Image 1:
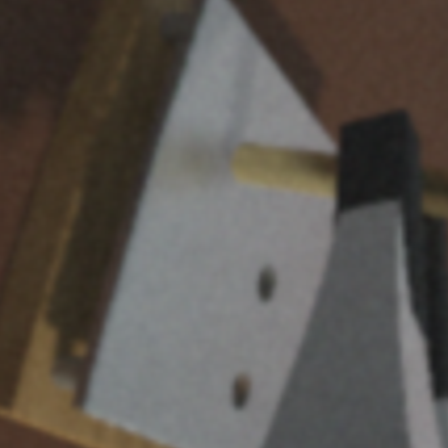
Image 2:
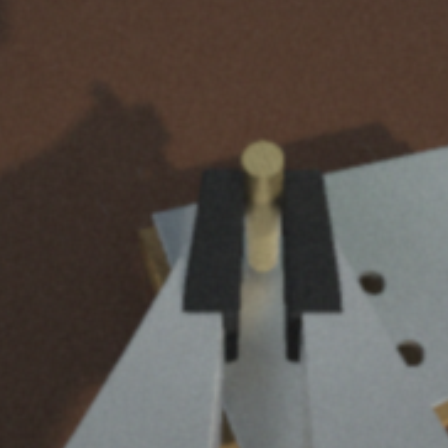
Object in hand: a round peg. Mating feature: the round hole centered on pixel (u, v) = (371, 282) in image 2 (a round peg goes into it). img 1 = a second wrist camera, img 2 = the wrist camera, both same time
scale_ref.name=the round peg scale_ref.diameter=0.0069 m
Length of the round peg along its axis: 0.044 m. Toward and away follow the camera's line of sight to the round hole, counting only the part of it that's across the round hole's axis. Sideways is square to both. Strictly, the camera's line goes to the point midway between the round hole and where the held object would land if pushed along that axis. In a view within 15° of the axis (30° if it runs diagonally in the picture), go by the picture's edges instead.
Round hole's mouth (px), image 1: (267, 283)
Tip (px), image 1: (245, 162)
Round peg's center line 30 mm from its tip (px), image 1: (398, 185)
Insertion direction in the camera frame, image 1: [-0.96, -0.07, 0.29]
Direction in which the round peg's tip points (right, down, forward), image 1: [-0.86, -0.12, 0.50]
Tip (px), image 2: (262, 257)
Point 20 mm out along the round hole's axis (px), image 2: (396, 234)
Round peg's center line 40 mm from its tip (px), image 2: (263, 171)
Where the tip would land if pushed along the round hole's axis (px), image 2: (261, 264)
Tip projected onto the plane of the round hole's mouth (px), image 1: (230, 161)
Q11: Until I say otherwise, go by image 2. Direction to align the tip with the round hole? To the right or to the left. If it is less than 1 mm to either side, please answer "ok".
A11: Right
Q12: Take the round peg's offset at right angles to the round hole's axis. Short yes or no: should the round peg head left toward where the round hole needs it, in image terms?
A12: No
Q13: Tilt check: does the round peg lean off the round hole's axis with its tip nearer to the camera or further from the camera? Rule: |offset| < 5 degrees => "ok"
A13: Further
